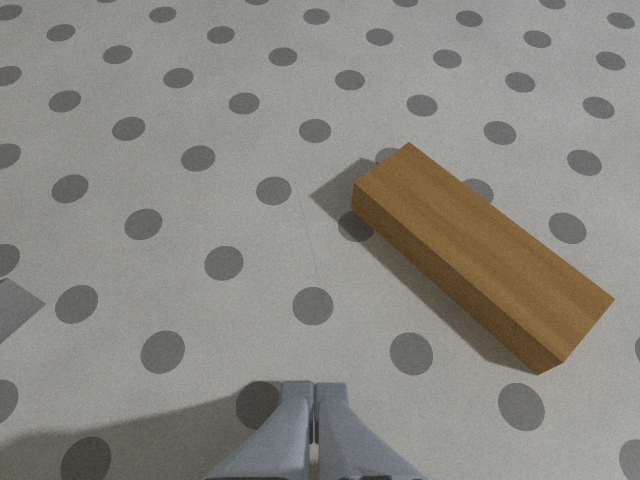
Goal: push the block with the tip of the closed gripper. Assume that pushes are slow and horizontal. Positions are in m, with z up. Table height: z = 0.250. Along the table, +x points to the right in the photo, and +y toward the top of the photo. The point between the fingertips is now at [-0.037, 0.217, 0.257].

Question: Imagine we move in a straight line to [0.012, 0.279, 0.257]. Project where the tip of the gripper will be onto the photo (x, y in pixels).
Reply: [453, 213]

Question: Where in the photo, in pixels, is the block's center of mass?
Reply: [467, 248]

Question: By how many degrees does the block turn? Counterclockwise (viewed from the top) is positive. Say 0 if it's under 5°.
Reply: -33
